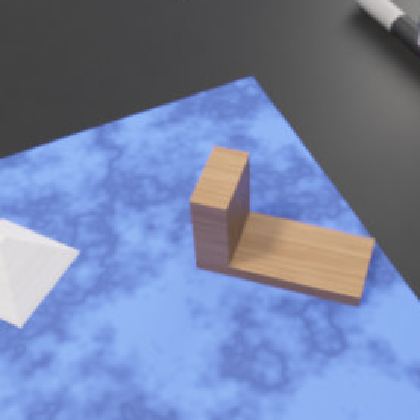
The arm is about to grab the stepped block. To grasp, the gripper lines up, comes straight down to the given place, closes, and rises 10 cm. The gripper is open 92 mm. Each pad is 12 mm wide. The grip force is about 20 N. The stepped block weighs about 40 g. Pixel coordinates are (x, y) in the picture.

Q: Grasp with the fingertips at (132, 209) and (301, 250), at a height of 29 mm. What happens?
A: It's held firmly, and lifts cleanly.
